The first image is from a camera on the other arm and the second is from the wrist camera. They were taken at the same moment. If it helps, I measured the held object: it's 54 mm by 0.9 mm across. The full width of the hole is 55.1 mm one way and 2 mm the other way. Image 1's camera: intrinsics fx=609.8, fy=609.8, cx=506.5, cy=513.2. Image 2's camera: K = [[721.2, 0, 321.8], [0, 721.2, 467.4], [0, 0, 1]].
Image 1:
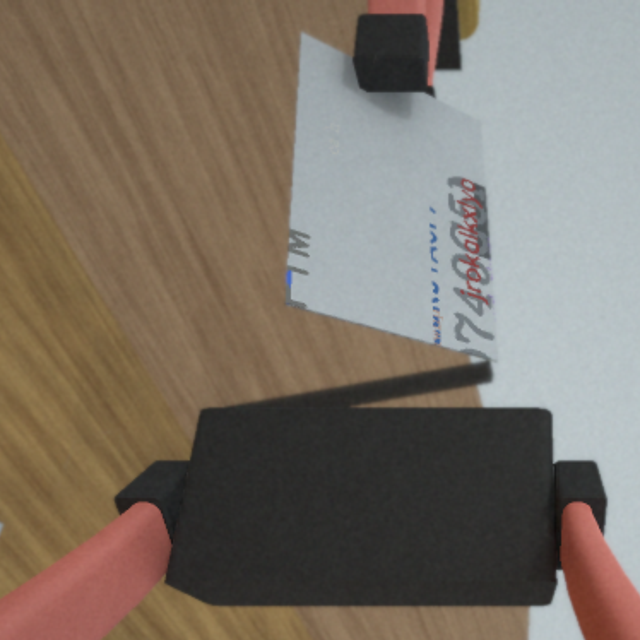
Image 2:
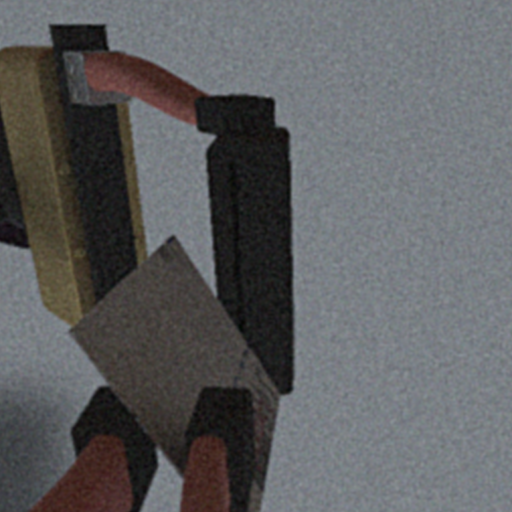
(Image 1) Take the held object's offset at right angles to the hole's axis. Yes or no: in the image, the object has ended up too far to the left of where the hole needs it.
No

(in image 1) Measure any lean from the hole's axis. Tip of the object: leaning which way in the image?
Right

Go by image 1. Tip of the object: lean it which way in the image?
Left

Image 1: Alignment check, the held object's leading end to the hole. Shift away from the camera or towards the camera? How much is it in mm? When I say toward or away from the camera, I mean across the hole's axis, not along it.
away, 3.9 mm

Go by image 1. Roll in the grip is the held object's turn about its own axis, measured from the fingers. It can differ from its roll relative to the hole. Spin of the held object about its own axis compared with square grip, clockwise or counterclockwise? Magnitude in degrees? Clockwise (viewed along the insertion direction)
counterclockwise, 31 degrees

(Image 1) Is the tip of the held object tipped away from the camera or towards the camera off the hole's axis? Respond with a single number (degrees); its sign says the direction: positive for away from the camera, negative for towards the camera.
1

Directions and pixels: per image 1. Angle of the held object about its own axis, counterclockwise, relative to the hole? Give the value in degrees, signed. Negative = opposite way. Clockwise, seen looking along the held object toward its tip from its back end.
31
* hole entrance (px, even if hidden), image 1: (350, 424)
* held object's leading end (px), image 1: (400, 336)
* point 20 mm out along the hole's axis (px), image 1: (358, 351)
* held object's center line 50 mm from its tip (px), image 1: (398, 177)
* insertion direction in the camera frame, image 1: [0.00, 0.93, -0.36]
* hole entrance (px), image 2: (237, 259)
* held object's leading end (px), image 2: (228, 318)
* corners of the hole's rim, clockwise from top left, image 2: (228, 164), (235, 164), (246, 343), (239, 343)
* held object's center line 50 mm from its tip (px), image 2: (199, 383)
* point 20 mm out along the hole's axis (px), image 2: (232, 279)
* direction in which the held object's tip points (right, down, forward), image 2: [0.02, -0.47, 0.88]
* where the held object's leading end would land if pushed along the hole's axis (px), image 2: (235, 292)
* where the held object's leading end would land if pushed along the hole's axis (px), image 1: (394, 420)

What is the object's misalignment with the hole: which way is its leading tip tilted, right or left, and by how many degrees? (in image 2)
Right, 3 degrees
